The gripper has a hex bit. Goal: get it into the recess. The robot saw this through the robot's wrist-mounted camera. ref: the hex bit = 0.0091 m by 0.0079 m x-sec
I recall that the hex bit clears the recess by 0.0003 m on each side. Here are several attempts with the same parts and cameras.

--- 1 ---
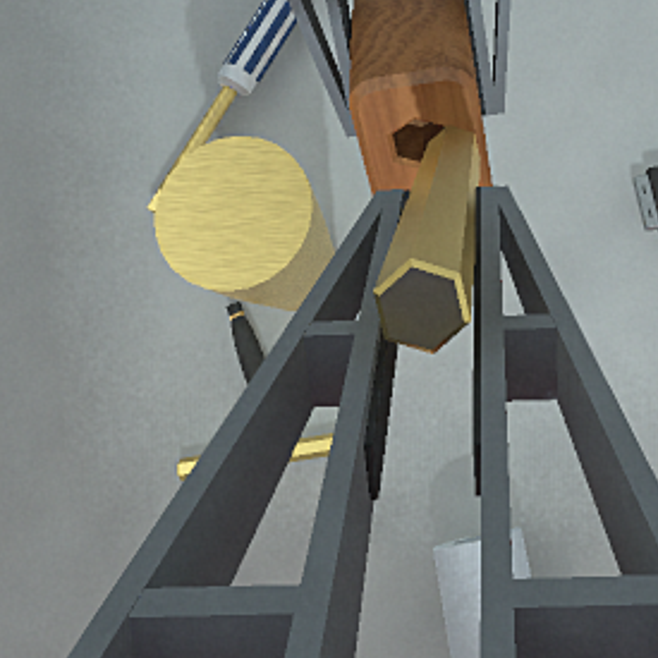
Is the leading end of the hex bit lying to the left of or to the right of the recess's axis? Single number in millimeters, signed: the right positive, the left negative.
5.7
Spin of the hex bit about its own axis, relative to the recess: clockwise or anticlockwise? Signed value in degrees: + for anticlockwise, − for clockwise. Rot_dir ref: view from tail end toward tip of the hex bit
4
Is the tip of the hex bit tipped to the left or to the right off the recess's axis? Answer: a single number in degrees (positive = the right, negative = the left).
4
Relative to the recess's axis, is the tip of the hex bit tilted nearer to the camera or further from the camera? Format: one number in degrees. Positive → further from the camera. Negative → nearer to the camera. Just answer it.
29
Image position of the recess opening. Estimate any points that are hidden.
[420, 144]
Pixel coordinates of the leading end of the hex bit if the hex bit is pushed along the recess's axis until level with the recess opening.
[453, 142]

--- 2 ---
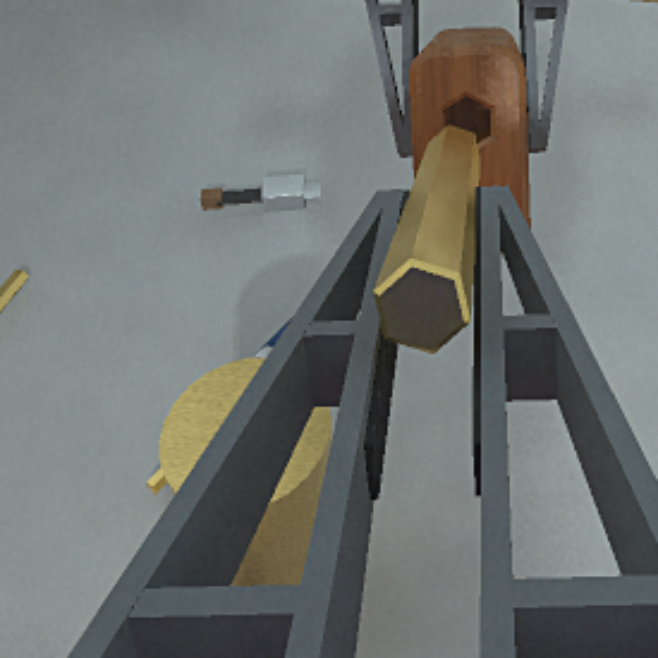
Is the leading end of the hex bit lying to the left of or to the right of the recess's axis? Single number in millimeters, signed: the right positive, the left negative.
-1.8
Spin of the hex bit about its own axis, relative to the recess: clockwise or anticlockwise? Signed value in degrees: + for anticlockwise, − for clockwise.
10
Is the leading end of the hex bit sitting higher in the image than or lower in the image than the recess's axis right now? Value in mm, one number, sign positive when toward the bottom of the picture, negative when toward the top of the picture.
2.4
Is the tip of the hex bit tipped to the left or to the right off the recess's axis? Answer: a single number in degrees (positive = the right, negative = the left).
0
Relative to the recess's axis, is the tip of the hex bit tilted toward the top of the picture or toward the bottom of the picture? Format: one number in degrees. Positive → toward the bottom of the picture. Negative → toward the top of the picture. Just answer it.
0
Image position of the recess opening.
[467, 123]
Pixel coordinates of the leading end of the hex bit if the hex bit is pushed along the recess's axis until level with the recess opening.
[457, 136]

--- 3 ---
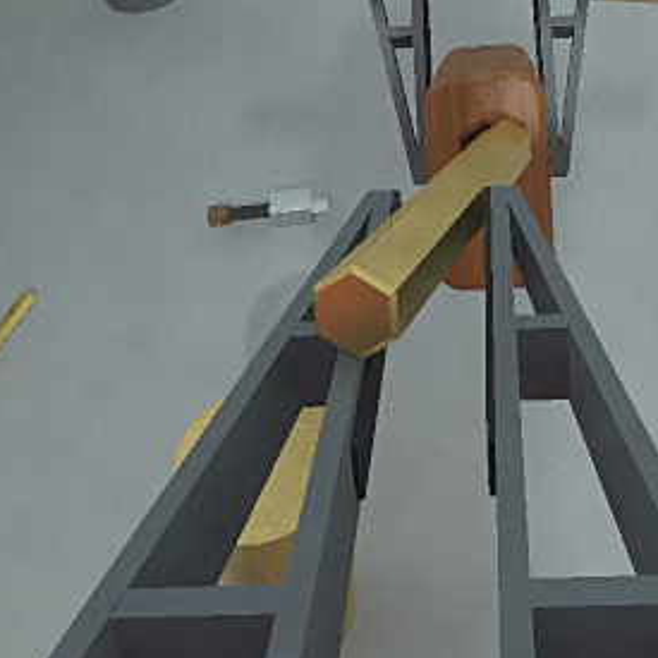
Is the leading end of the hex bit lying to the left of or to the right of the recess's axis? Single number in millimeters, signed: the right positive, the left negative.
3.6
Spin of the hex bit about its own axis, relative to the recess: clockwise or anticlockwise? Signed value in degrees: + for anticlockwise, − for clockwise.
-1
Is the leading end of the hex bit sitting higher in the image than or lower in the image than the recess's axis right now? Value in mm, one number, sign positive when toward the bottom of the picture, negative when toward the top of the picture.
-2.4
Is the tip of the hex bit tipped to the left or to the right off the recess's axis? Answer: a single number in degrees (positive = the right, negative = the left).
12
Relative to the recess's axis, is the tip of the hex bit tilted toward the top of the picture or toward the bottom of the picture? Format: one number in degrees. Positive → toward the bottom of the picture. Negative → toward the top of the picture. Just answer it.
-1
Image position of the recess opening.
[485, 152]
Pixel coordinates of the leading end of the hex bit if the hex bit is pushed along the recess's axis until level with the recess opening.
[506, 138]

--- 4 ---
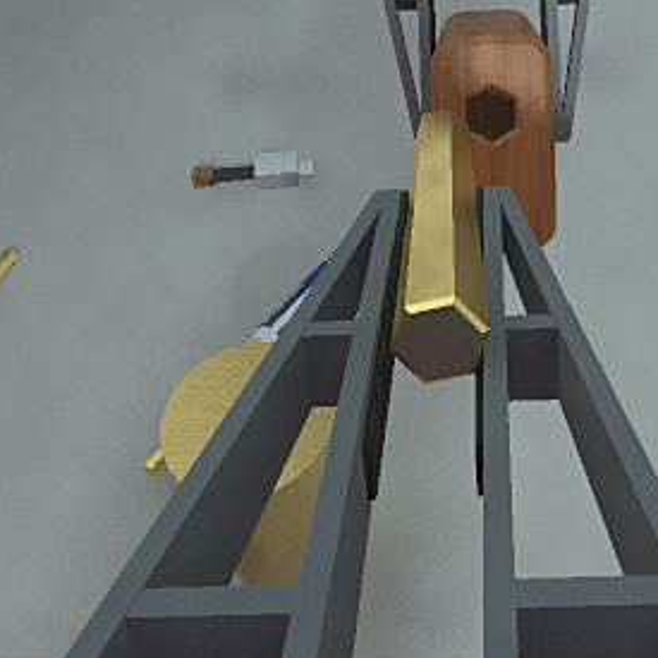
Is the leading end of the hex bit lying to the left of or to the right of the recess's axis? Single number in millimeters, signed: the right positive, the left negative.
-8.4
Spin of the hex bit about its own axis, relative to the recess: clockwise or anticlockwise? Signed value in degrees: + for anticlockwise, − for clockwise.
-19
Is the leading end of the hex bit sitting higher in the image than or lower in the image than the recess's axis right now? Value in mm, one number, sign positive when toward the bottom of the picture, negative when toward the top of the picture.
1.4
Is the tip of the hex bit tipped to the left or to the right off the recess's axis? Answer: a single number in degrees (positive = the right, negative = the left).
-2
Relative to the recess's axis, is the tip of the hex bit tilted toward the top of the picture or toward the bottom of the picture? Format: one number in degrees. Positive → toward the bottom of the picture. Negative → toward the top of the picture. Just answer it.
-3
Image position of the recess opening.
[491, 115]
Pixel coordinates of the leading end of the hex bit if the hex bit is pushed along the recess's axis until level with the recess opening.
[443, 123]
